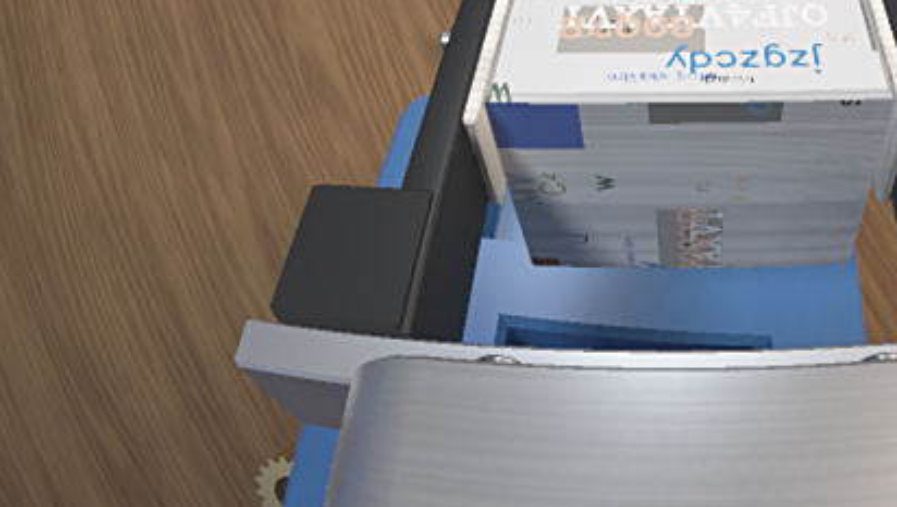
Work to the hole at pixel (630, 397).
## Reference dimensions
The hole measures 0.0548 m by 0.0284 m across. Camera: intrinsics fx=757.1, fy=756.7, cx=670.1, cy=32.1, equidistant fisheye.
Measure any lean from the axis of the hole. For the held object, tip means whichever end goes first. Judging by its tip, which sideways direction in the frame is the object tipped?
Right
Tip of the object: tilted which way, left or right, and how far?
6° to the right
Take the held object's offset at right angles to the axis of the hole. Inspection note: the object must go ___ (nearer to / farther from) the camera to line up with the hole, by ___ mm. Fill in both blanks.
Nearer to, 23.0 mm
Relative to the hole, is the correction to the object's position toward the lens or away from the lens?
Toward the lens
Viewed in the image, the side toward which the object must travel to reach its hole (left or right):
Left
